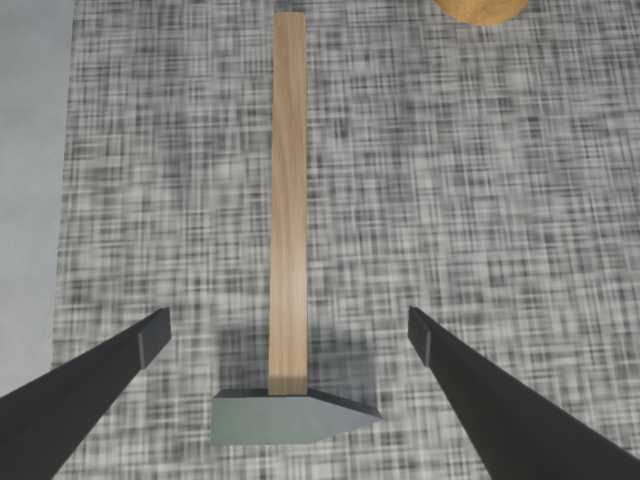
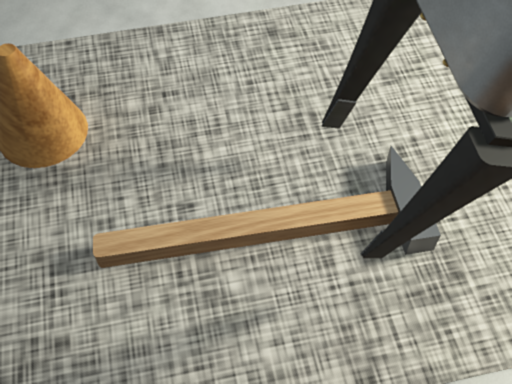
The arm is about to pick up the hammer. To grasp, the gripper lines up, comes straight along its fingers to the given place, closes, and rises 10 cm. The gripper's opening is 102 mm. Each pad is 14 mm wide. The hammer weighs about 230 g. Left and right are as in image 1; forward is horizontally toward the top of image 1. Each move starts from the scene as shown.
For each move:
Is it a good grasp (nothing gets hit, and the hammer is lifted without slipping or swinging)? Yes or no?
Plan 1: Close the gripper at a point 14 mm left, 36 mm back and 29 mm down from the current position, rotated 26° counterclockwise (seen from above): Yes
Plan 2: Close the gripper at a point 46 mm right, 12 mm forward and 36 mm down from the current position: No
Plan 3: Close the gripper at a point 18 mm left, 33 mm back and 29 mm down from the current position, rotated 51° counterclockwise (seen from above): Yes
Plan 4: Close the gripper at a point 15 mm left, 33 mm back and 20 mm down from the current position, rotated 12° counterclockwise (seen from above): No
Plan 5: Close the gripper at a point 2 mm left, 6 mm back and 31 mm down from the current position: Yes
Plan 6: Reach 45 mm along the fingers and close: No
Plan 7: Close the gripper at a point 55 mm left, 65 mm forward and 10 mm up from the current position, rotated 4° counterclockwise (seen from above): No
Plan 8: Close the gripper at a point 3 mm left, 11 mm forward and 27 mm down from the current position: Yes
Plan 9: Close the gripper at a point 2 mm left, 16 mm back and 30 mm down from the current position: Yes
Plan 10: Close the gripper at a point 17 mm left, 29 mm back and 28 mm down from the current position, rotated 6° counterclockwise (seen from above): Yes
